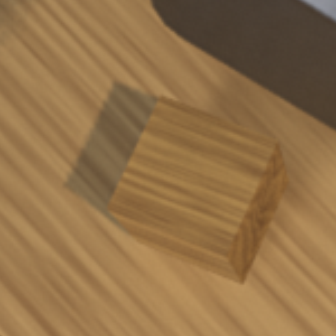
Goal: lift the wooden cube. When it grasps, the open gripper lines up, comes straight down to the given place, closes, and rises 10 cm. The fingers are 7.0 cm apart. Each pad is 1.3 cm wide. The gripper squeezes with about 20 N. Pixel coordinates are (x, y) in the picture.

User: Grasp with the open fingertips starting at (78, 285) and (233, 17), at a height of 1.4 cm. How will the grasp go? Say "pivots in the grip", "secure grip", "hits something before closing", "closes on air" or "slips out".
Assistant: secure grip
